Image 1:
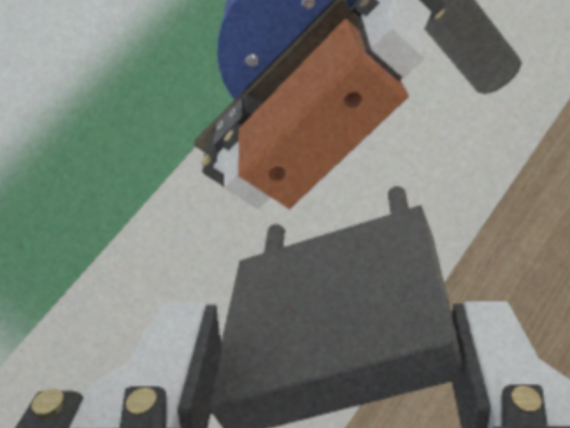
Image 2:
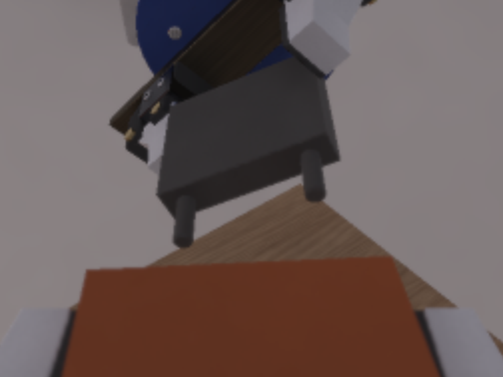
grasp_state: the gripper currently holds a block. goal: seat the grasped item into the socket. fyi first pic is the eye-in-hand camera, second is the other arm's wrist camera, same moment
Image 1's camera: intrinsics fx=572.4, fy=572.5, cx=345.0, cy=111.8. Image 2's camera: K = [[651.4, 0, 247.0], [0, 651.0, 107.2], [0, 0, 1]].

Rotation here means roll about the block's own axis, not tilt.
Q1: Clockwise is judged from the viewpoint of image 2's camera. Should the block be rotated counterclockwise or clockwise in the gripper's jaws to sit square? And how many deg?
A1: counterclockwise, 21 degrees
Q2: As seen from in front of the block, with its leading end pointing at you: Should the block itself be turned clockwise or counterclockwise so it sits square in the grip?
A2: counterclockwise
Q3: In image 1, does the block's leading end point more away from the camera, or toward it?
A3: away
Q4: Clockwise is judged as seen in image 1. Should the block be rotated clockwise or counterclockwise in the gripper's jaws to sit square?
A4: clockwise
